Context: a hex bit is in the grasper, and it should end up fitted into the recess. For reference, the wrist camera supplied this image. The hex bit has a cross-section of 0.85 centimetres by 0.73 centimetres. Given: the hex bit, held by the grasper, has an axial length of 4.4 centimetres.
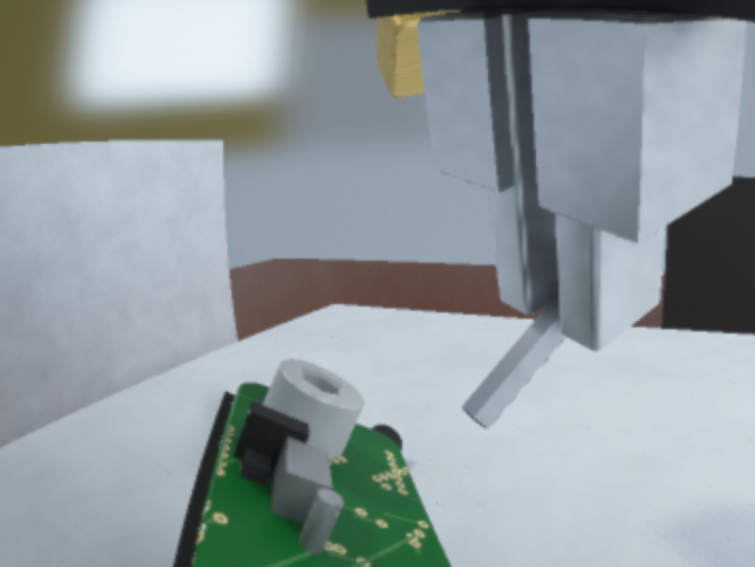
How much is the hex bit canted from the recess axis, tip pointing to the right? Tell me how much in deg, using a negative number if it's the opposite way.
-13

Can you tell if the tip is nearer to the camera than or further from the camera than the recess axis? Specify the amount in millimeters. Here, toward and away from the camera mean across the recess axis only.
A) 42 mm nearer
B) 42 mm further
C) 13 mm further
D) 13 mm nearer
C

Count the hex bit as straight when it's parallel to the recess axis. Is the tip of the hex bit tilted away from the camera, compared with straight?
No

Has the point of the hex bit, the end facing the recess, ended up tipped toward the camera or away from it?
Toward the camera
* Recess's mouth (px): [322, 381]
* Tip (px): [474, 418]
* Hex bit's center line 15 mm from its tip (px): [519, 366]
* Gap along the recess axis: 4 mm
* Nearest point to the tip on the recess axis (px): [331, 363]
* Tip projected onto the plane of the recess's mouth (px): [466, 434]
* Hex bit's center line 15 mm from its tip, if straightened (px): [506, 358]
